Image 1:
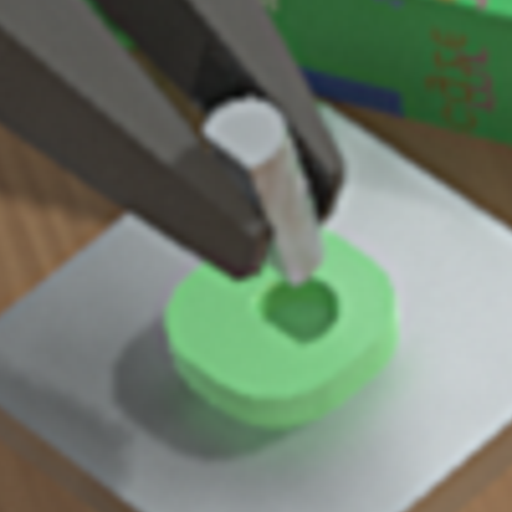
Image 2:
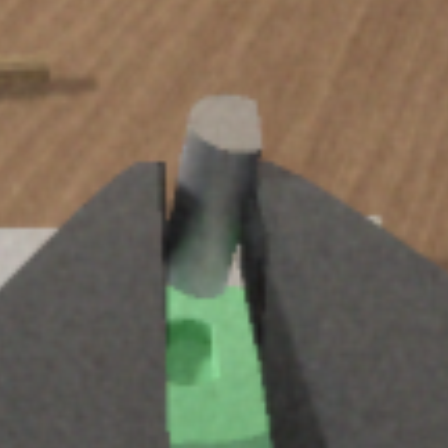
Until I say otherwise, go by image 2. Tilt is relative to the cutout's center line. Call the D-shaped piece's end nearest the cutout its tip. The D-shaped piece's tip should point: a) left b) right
b
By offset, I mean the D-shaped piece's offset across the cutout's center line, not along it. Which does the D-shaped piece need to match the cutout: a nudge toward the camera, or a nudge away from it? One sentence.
It needs a nudge toward the camera.
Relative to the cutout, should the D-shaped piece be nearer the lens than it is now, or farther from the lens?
Nearer
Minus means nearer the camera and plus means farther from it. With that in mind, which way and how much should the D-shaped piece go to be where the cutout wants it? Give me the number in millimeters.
-3 mm
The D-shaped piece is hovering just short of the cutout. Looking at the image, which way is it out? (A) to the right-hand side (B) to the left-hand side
A
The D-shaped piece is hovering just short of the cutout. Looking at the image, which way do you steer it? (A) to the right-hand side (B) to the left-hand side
B
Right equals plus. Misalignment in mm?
1 mm
